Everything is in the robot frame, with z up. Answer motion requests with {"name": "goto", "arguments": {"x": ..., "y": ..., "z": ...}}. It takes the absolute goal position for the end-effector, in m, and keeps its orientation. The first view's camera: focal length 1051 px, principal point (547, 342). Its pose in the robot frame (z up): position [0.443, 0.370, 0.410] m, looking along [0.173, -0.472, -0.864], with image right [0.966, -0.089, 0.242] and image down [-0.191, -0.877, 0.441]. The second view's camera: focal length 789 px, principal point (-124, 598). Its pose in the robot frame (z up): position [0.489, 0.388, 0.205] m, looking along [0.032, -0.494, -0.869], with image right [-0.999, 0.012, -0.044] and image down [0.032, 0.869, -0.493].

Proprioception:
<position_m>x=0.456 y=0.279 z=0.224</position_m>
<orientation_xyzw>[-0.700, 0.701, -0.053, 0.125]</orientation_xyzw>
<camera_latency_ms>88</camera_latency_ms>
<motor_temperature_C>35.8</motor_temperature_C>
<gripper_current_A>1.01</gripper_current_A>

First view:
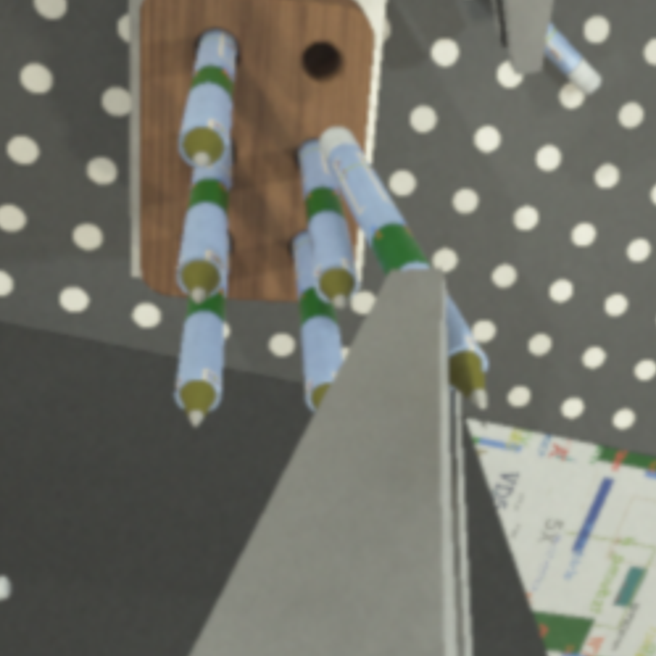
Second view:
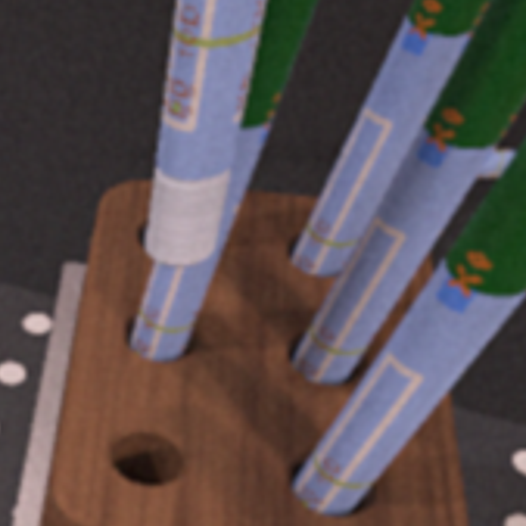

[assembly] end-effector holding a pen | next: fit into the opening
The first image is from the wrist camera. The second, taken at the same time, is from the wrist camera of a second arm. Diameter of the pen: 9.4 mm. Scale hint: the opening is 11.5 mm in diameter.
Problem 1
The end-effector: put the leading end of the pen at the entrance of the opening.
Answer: {"name": "goto", "arguments": {"x": 0.457, "y": 0.295, "z": 0.198}}
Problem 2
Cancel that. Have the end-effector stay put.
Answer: {"name": "goto", "arguments": {"x": 0.456, "y": 0.279, "z": 0.224}}
